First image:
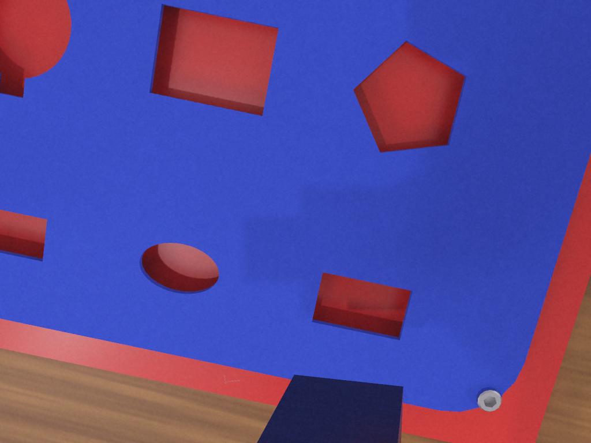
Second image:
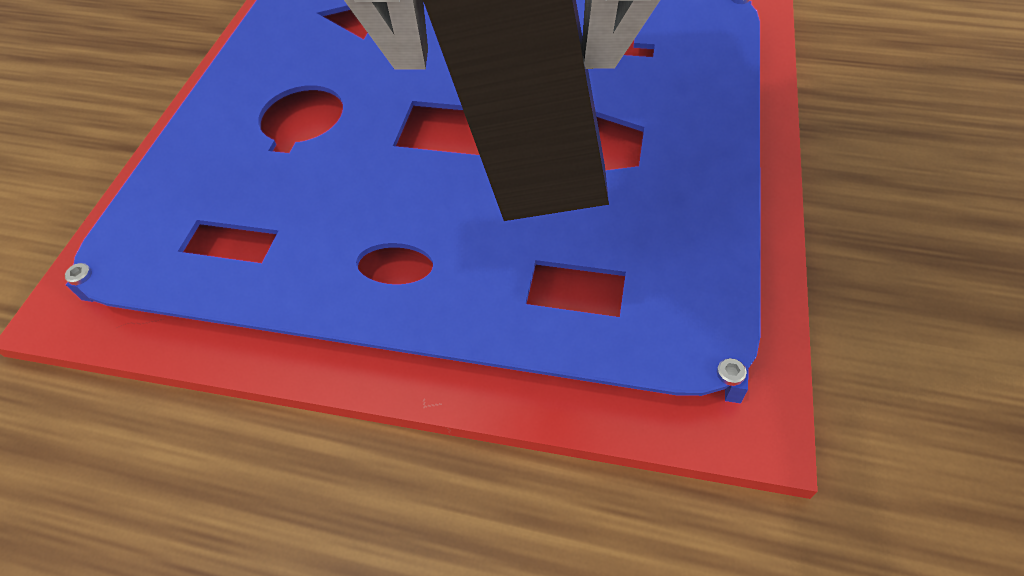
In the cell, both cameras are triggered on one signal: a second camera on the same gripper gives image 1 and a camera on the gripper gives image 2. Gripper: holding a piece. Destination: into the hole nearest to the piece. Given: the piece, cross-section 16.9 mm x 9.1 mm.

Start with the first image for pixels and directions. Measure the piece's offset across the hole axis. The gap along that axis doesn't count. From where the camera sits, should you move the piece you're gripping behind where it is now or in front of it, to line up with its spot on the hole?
In front
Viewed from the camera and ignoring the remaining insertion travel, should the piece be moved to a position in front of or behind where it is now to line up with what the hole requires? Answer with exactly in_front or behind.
in_front
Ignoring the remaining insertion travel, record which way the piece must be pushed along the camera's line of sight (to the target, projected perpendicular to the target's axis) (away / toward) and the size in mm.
Toward, 3.5 mm
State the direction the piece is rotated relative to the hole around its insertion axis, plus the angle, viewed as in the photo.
counterclockwise, 11°
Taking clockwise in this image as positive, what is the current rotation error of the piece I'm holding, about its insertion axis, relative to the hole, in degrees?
-11°
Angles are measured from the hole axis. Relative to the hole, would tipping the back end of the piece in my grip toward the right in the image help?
Yes
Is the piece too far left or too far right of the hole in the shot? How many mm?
Left, 4.7 mm
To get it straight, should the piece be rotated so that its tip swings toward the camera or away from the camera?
Toward the camera
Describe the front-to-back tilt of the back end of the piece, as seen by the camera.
Leaning toward the camera
